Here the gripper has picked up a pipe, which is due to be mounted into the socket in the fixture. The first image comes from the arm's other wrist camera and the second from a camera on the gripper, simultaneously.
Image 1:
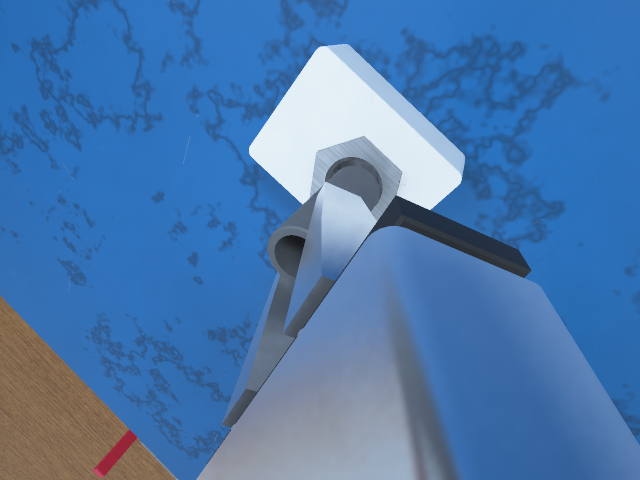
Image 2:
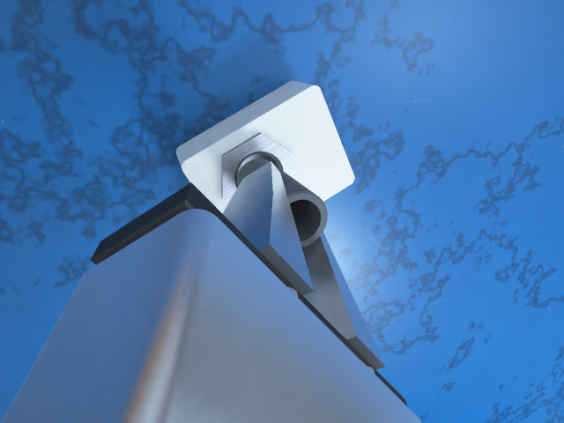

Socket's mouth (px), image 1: (352, 186)
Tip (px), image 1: (354, 190)
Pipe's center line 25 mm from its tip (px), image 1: (330, 218)
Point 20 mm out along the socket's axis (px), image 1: (337, 204)
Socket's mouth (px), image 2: (259, 176)
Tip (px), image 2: (258, 180)
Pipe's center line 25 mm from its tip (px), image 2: (275, 196)
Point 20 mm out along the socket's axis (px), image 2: (274, 191)
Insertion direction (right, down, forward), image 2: [-0.32, -0.39, 0.86]
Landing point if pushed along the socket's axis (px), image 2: (257, 178)
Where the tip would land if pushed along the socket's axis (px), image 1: (356, 188)

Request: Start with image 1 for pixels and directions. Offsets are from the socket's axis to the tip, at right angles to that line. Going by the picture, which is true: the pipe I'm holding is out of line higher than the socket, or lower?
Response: lower

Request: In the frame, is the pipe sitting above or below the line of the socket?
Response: Below

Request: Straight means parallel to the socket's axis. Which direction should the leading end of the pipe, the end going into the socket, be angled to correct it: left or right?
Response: left

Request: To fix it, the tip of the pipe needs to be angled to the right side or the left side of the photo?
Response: It needs to be angled to the left side.

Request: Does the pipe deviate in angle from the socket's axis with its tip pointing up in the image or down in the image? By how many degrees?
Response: Up, 3°

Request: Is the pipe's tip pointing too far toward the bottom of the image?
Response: No

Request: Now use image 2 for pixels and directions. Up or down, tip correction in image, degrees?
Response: Up 4°
